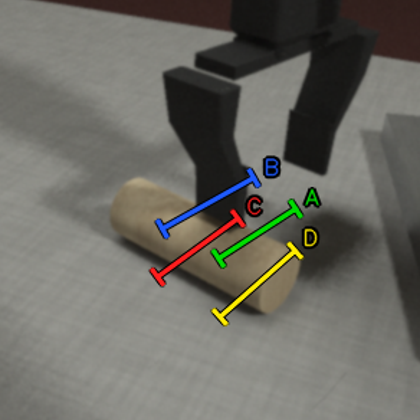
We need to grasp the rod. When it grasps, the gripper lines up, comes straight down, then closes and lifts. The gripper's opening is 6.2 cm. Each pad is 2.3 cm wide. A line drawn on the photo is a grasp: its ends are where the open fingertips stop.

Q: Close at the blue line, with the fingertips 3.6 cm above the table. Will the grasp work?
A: No.
